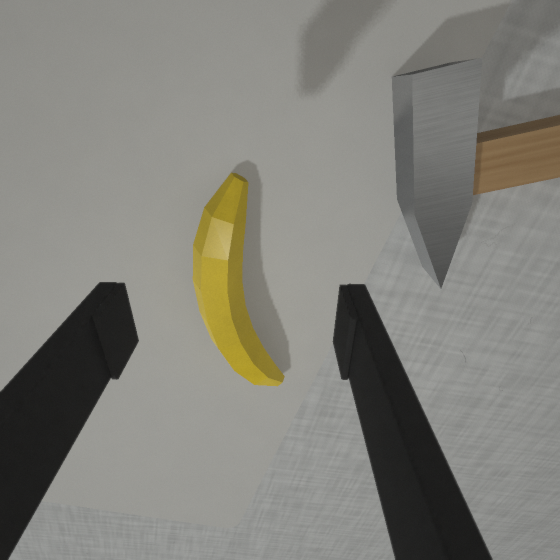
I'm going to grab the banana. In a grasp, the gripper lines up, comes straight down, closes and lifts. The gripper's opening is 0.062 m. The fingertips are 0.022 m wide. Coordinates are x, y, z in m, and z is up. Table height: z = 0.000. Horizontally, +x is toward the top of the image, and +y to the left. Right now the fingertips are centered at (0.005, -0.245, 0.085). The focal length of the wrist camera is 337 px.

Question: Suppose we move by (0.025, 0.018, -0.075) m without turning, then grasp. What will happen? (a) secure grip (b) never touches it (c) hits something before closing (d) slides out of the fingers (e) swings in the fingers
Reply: d

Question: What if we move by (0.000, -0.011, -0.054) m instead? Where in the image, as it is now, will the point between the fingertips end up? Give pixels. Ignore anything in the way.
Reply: (272, 242)

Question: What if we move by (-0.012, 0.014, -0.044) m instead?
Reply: (216, 278)
